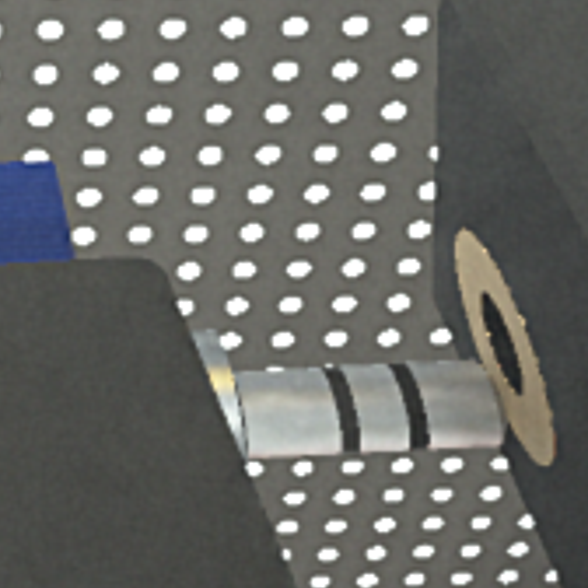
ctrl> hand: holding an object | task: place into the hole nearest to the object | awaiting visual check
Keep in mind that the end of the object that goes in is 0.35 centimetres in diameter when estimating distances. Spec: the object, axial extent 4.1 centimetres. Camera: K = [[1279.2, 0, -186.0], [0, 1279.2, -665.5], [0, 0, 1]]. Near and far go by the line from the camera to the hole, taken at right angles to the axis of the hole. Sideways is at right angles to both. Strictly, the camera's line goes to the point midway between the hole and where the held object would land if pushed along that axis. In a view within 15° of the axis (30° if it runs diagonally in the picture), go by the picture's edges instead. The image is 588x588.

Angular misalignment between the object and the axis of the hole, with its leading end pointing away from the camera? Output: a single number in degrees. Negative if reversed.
+3
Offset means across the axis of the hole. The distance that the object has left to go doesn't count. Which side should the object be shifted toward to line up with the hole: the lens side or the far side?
the lens side
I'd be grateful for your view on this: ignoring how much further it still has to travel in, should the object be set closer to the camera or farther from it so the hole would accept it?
closer
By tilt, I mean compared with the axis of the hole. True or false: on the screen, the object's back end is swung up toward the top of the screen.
True
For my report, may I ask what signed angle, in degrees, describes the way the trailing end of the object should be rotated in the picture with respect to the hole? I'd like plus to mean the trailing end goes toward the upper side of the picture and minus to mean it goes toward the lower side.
-3°
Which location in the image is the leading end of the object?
[495, 401]
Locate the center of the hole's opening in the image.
[502, 342]
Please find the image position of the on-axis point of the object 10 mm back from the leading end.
[304, 411]
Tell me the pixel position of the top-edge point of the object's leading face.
[486, 371]
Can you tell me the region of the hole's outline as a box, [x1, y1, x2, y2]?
[480, 291, 524, 396]
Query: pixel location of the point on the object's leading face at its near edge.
[502, 400]
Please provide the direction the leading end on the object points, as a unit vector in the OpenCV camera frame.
[1.00, -0.08, -0.03]
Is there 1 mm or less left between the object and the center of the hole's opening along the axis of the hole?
Yes
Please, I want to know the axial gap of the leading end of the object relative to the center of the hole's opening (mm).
0
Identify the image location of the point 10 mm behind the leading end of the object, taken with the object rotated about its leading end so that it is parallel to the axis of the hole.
[305, 426]
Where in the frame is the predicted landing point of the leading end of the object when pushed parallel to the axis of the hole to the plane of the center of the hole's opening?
[500, 400]
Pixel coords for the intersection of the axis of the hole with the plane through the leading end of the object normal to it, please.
[497, 343]
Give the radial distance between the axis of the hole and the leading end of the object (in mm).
5
